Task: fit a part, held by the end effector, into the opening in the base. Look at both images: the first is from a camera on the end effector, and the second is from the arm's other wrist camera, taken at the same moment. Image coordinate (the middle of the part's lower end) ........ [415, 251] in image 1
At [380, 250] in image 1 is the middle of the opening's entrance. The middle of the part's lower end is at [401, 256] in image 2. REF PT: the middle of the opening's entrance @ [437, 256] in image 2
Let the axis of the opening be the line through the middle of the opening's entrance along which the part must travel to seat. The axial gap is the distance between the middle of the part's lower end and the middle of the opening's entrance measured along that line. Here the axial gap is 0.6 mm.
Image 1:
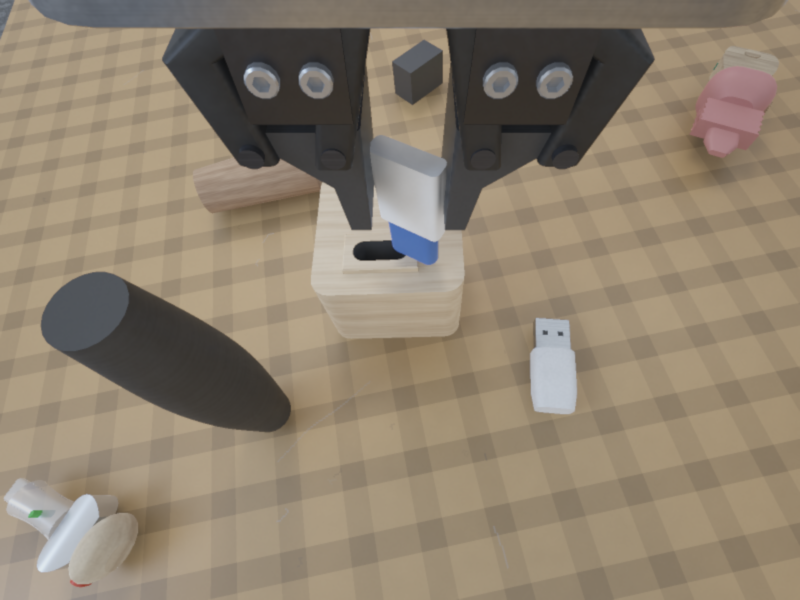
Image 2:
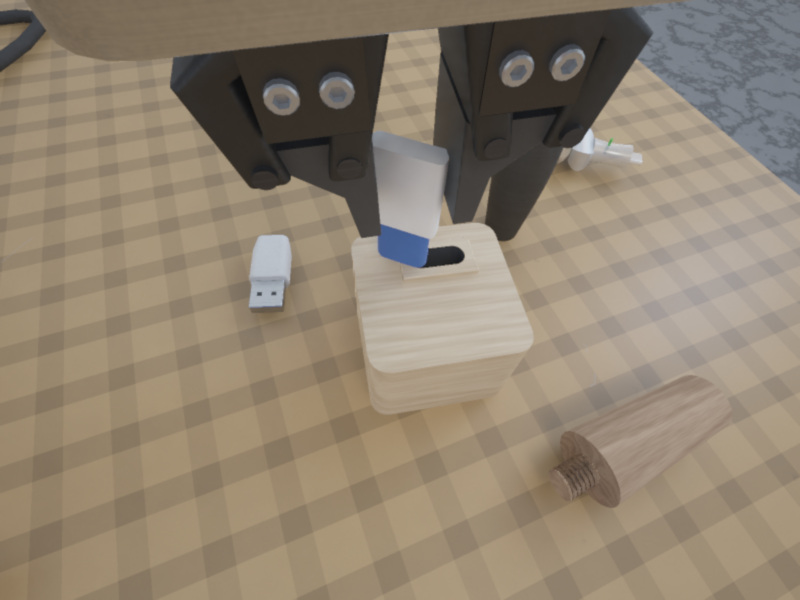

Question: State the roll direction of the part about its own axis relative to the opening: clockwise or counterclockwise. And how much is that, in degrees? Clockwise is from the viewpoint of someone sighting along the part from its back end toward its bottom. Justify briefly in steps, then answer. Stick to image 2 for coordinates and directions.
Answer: Across its bottom, its midline runs from [379, 249] to [424, 263]
Matched to the opening, that would run from [378, 259] to [424, 253]
So it's rolled about 31° clockwise
Answer: 31° clockwise
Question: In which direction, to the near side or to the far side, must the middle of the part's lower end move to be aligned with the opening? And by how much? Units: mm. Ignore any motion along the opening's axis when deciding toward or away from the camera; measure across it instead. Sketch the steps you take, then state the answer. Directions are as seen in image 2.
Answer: Image 2: bottom at [401, 256], opening at [437, 256]
Image 1: bottom at [415, 251], opening at [380, 250]
Let g be the gap along the axis, d the offset away from image 2's camera, and s the offset to the right in image 2
s ≈ -10.8 mm
In image 2 it looks -1.7 mm out along the axis: 0.63 g + 0.78 d + 0.05 s = -1.7
In image 1 it looks -2.7 mm out along the axis: 0.56 g - 0.72 d + 0.41 s = -2.7
Solving: g = 0.6 mm, d = -2.0 mm
Answer: 2.0 mm to the far side
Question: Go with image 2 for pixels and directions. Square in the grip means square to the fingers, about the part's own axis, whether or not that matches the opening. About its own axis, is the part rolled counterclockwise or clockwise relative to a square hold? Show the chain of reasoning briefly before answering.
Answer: Across its bottom, its midline runs from [379, 249] to [424, 263]
Square in the fingers, that would run from [378, 259] to [424, 253]
So it's rolled about 31° clockwise
Answer: clockwise
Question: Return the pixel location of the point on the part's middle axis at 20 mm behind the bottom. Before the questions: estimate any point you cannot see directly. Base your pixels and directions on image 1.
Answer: [411, 210]
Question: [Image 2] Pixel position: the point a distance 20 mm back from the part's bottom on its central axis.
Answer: [405, 209]
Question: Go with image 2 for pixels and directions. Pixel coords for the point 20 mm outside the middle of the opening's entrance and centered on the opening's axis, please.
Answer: [445, 210]
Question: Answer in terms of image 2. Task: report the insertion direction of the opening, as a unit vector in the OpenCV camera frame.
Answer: [-0.06, 0.52, 0.85]
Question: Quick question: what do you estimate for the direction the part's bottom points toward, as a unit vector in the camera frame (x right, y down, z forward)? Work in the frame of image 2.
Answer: [-0.06, 0.52, 0.85]
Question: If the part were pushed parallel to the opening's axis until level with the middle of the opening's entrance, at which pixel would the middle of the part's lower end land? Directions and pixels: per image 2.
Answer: [401, 257]
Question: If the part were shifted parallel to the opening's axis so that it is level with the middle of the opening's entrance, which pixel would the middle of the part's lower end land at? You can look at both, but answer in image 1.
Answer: [415, 252]
